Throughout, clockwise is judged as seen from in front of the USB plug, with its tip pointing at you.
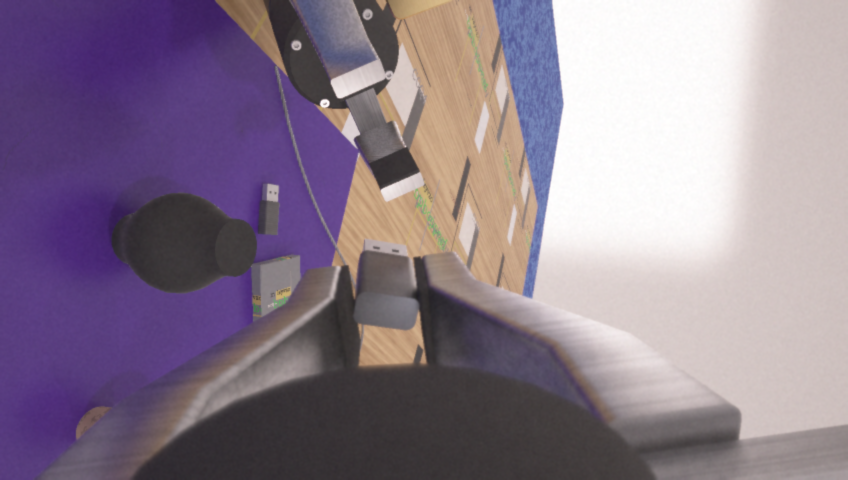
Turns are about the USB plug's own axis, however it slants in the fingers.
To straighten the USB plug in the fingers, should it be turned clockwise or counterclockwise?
clockwise

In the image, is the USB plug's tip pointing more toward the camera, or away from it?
away

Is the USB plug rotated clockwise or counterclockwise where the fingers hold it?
counterclockwise
